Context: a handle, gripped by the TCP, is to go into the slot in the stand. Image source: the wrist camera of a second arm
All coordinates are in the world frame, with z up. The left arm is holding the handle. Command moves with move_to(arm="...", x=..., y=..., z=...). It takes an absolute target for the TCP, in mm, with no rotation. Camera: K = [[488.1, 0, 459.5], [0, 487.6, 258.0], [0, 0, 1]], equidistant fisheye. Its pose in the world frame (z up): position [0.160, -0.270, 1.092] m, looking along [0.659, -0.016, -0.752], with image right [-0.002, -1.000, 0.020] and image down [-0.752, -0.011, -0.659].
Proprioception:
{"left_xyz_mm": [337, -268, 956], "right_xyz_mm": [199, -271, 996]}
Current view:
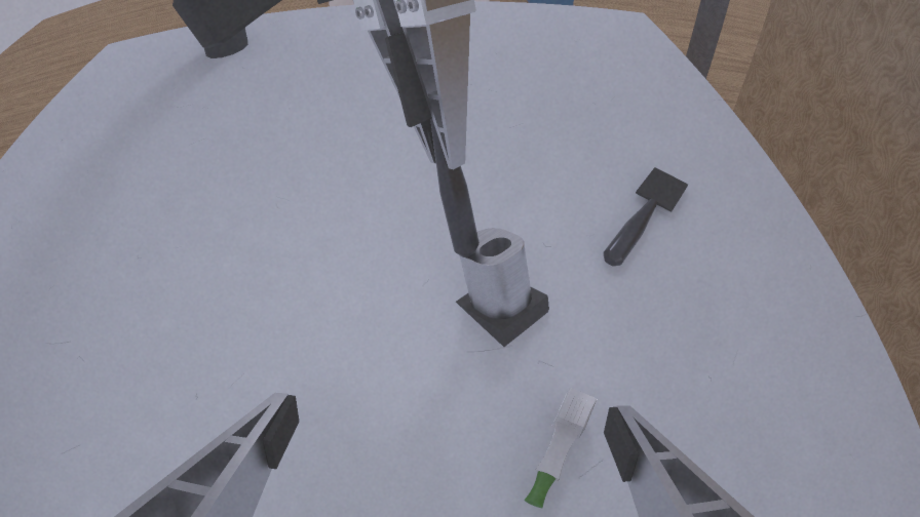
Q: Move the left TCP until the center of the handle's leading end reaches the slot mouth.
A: move_to(arm="left", x=339, y=-282, z=958)
